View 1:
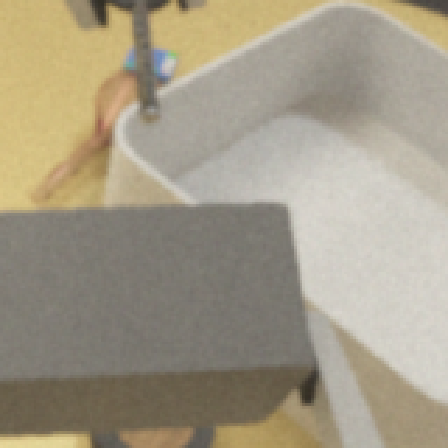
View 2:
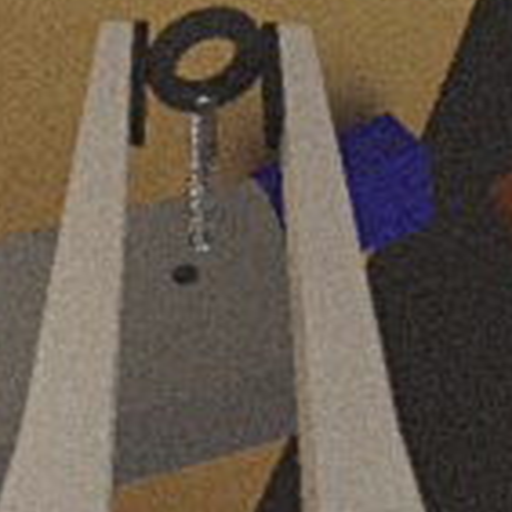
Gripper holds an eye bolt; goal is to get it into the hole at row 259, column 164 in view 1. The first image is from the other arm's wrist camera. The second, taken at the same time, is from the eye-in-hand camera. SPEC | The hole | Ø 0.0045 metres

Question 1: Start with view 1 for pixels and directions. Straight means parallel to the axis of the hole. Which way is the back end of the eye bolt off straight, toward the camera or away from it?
Away from the camera, by 6°.

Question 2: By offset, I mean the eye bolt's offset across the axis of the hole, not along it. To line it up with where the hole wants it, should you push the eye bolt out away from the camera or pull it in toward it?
Push out

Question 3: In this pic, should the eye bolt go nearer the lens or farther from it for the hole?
Farther
